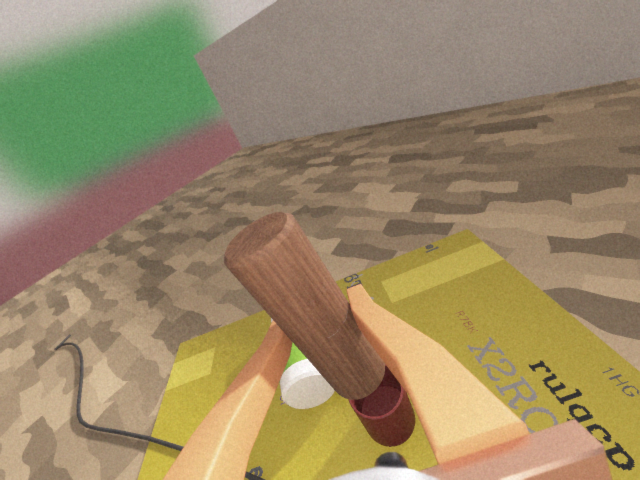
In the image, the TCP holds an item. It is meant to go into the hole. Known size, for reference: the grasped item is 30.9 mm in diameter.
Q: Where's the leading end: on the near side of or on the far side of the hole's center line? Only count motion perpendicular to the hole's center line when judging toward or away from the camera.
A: Near side
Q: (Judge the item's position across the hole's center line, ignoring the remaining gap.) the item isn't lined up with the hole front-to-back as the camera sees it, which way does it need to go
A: back, away from the camera
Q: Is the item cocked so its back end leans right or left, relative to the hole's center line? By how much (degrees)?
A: Left, 6°
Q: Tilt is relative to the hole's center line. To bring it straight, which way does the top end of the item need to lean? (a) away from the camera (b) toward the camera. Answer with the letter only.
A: b
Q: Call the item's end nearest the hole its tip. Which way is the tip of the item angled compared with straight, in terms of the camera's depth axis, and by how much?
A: Toward the camera, 3°
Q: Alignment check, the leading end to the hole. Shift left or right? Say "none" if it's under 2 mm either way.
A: Right
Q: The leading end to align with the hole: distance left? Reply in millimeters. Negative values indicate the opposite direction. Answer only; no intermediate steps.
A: -3.4
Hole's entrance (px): [374, 388]
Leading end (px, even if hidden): [358, 371]
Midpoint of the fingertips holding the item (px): [320, 309]
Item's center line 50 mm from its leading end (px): [314, 312]
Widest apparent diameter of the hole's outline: 53 px
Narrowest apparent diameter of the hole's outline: 51 px
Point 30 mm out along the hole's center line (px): [359, 360]
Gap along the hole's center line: 26.8 mm
